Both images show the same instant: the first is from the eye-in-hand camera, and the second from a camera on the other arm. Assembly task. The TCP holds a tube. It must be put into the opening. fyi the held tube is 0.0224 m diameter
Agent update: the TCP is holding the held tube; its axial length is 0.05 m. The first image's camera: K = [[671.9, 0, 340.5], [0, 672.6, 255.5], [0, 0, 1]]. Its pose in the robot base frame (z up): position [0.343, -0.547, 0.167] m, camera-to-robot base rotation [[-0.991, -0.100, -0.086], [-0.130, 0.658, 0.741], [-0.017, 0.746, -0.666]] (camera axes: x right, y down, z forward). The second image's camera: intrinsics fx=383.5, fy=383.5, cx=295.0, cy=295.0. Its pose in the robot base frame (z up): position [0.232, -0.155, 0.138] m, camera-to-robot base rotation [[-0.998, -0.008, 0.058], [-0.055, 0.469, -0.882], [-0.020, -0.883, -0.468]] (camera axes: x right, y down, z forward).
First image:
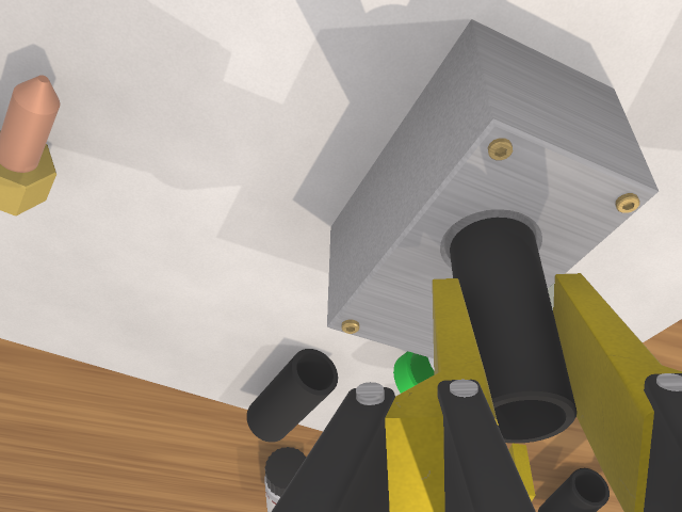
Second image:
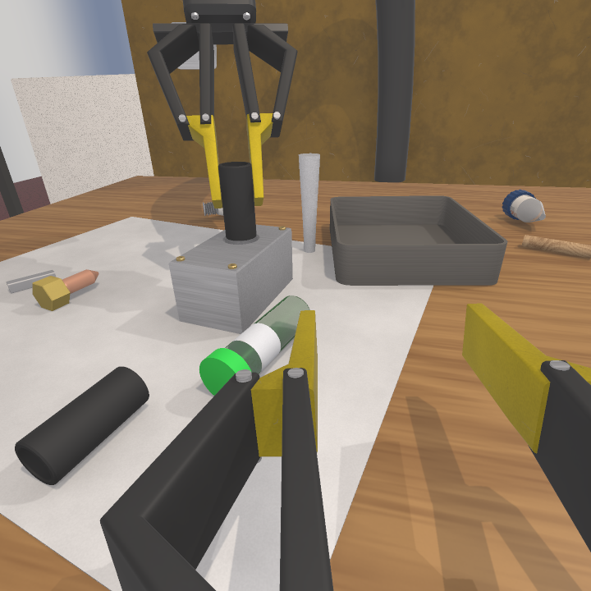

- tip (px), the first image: (492, 247)
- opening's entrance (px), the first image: (490, 245)
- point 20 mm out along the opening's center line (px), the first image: (501, 305)
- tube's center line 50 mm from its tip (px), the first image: (523, 418)
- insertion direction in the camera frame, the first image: [0.02, -0.75, 0.67]
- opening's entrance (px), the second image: (241, 238)
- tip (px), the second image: (241, 235)
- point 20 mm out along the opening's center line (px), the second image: (238, 211)
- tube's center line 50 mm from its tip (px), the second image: (234, 164)
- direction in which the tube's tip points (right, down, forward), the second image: [0.02, 0.88, 0.47]
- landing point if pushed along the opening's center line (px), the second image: (241, 237)
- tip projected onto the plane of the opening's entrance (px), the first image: (491, 243)
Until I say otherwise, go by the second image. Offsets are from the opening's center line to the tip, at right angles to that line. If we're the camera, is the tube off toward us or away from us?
away from us
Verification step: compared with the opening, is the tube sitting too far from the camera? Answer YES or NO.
YES
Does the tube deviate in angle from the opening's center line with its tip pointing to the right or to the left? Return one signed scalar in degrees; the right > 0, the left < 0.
0
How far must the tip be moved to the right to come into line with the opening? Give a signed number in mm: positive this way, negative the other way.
-0.2
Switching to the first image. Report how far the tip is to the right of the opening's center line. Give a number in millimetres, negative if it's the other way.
0.3
